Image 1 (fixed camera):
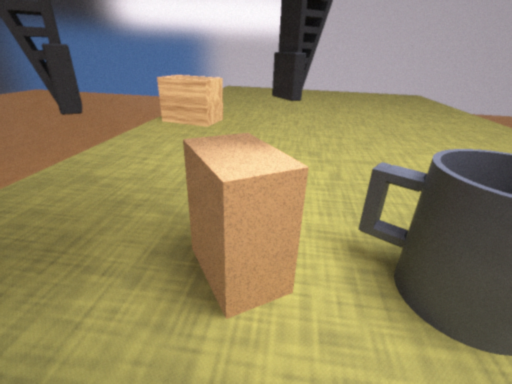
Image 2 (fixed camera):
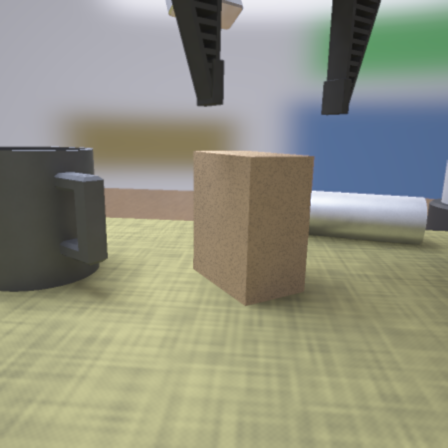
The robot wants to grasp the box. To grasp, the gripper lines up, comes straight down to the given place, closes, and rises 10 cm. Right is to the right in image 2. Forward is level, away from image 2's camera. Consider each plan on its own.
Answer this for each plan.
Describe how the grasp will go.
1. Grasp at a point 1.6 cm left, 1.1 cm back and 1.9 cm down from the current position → The fingers miss it, and close on air.
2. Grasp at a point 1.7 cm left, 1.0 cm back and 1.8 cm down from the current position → The fingers miss it, and close on air.
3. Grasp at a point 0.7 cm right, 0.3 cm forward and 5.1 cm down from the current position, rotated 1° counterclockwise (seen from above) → A finger hits the box on the way in.
